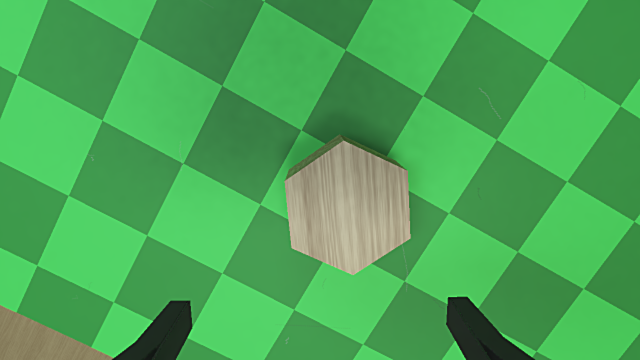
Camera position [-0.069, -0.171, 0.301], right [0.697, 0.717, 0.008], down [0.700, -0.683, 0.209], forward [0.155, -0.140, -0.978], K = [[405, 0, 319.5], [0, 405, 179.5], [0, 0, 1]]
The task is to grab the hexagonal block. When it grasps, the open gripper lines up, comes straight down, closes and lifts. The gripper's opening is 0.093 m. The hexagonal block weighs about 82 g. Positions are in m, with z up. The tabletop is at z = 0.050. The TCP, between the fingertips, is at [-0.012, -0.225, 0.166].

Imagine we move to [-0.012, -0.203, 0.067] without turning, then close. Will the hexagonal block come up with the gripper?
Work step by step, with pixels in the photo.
Open fingertips: [266, 202] and [422, 200]
Their height above the table: 0.017 m
Way in: clear.
The fingers overlap it by 0.018 m from their tips.
Width at the pads: 0.067 m
Once gripped, the pads press on it head-on.
Weight: about 82 g
Center of mass: [346, 202], 0.000 m horizontally from the middle of where it's gripped
The pads can hold that.
Answer: Yes.

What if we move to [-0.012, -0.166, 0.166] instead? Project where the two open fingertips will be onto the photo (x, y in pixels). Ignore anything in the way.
[307, 204] and [577, 201]
